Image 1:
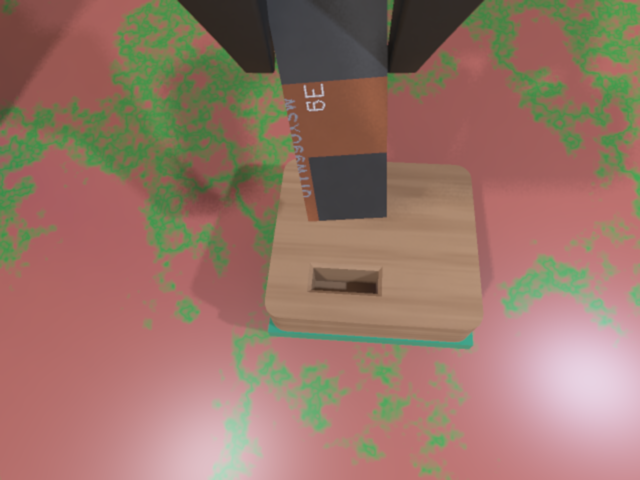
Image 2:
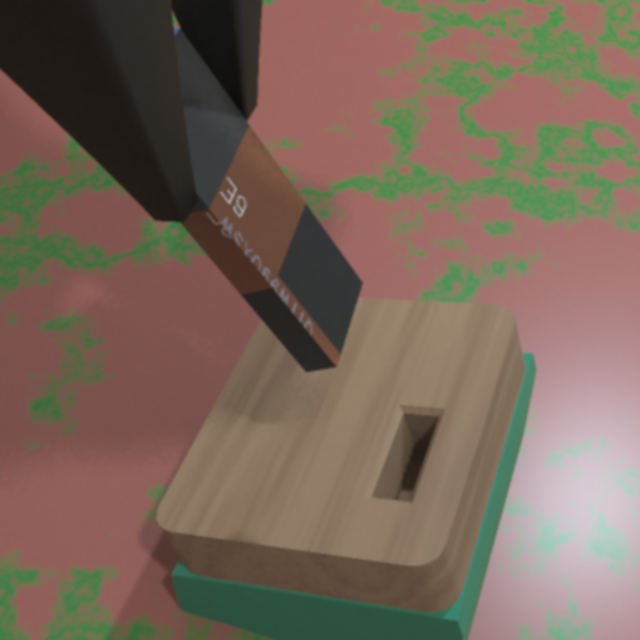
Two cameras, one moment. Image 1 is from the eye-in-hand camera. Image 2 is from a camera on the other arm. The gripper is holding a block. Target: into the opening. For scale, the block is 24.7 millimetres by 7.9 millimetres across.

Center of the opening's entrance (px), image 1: (345,279)
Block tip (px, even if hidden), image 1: (347,211)
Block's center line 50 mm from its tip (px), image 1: (333,63)
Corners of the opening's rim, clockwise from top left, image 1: (313,265), (378,269), (378,292), (310,288)
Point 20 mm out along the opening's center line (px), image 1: (345,258)
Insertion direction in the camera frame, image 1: [0.03, 0.46, 0.89]
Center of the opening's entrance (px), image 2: (405,451)
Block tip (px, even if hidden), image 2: (336,327)
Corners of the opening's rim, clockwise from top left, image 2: (402,409), (438,412), (408,498), (369,493)
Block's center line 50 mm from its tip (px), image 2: (207,161)
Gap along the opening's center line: 42.3 mm
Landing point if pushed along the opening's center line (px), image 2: (380,448)
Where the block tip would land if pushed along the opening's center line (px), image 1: (346,264)
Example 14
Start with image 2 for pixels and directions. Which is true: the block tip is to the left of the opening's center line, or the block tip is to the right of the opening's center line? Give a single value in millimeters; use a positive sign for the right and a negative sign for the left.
-5.4
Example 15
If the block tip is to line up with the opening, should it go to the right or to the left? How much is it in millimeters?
Right, 5.4 mm
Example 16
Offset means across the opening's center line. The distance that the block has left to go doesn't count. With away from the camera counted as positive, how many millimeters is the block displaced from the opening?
3.8 mm
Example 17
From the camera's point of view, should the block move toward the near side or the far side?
Toward the near side.
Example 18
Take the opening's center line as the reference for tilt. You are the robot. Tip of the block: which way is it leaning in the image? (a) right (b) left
a
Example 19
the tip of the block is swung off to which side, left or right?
right
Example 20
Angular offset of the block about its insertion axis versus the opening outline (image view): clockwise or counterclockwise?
counterclockwise
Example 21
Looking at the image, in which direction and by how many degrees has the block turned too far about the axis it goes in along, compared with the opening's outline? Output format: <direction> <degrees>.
counterclockwise 4.1
